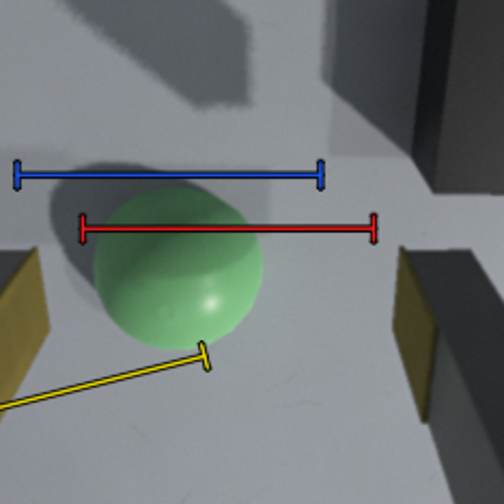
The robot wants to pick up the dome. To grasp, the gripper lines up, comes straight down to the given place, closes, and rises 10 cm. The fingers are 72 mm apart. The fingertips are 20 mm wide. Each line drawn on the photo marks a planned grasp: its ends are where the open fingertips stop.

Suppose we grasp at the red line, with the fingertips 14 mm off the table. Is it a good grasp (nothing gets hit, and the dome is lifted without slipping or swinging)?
No
